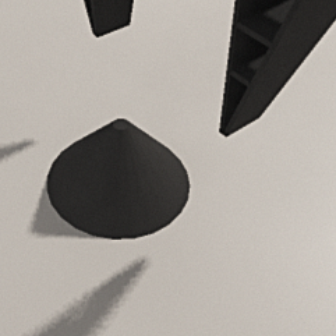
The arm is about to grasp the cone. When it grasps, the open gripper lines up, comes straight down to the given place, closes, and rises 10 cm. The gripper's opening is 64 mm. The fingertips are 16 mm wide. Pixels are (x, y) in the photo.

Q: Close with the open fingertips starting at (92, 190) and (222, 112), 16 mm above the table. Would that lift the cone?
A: No.
